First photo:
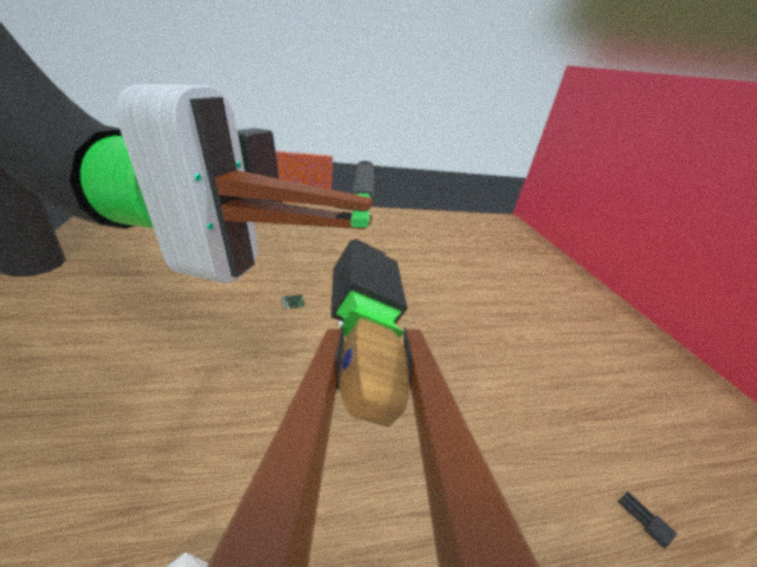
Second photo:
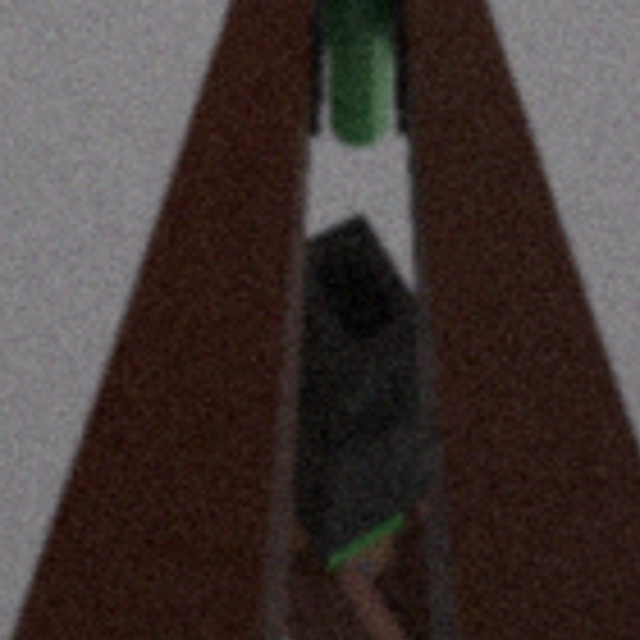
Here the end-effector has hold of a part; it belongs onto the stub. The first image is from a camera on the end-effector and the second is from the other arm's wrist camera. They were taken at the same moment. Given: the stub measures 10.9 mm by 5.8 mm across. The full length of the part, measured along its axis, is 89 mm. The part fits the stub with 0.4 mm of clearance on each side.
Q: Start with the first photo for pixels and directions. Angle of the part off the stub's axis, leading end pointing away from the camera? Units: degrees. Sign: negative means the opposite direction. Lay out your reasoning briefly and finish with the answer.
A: Leading end at [364, 255]
50 mm back along its center line: [370, 323]
If it were straight, that would be at [361, 315]
The difference has a component of 7.2 px further from the camera
At about 2.18 px/mm, that's 7.2 / 2.18 = 3.3 mm
Its back end leans asin(3.3 / 50) = 4° that way, so its leading end points nearer to the camera
=> -4
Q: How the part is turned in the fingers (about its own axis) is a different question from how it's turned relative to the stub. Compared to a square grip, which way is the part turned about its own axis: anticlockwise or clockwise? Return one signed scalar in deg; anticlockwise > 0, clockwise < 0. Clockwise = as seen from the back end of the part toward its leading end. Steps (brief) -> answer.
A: Across its leading end, its midline runs from [348, 247] to [379, 262]
Square in the fingers, that would run from [346, 255] to [382, 254]
So it's rolled about 30° clockwise
=> -30
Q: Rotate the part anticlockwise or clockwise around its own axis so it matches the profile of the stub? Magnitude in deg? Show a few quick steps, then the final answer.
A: Across its leading end, its midline runs from [348, 247] to [379, 262]
Matched to the stub, that would run from [346, 255] to [382, 254]
So it's rolled about 30° clockwise
=> 30 degrees anticlockwise
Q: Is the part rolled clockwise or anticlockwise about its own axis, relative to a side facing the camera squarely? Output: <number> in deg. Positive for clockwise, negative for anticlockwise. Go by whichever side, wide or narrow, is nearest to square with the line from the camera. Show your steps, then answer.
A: Across its leading end, its midline runs from [348, 247] to [379, 262]
Square to the camera, that would run from [346, 256] to [382, 253]
So it's rolled about 33° clockwise
=> 33
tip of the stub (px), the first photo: [360, 223]
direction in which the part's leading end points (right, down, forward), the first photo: [-0.07, -0.57, 0.82]
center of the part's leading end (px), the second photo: [355, 292]
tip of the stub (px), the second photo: [358, 99]
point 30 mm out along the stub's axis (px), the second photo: [358, 267]
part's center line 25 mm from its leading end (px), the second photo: [341, 383]
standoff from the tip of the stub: 41.5 mm
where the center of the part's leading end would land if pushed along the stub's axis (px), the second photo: [354, 69]
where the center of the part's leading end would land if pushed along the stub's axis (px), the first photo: [366, 223]
